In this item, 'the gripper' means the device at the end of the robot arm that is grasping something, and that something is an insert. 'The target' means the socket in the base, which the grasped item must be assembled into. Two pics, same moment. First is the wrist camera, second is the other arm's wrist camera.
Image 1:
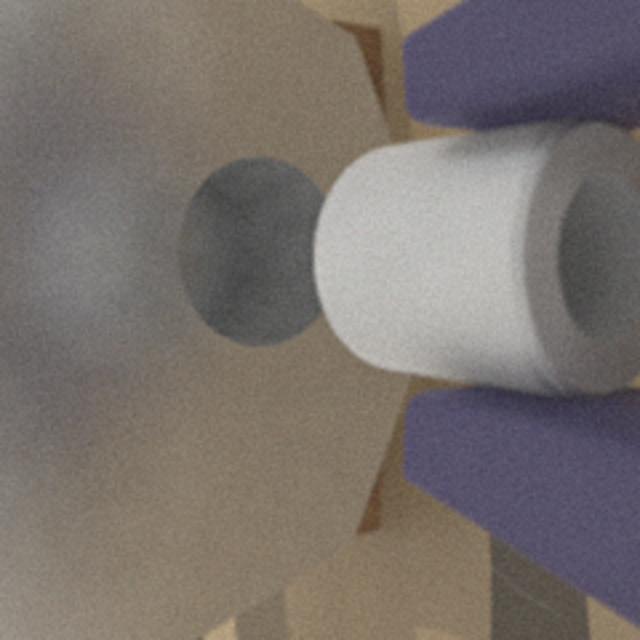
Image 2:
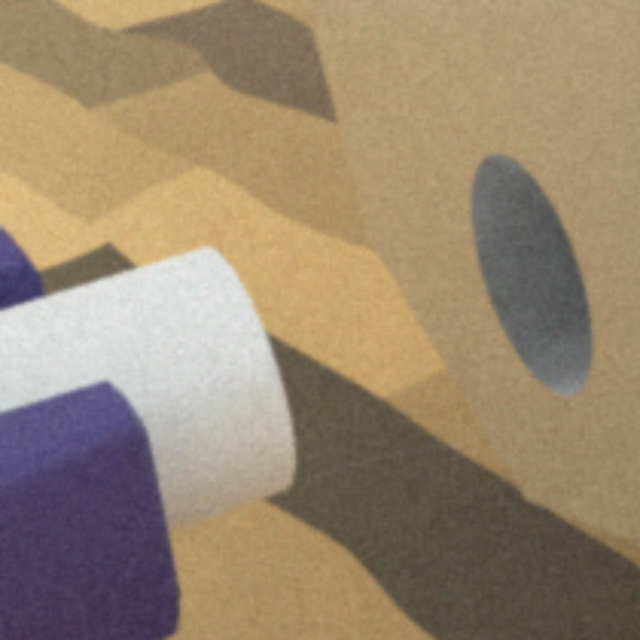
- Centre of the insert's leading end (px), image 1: (404, 257)
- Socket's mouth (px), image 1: (263, 251)
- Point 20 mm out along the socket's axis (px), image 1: (387, 249)
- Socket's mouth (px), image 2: (529, 275)
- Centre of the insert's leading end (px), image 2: (243, 369)
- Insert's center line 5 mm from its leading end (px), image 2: (173, 393)
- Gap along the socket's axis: 22.2 mm
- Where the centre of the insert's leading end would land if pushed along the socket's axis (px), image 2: (525, 271)
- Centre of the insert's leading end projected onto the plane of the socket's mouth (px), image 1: (263, 257)
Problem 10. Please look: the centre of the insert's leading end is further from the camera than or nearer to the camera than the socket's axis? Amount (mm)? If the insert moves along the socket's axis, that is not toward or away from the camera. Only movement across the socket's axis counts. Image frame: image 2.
Further, 0.6 mm
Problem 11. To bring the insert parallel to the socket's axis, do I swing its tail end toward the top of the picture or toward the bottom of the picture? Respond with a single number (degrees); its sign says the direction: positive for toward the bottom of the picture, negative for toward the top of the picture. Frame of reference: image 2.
0
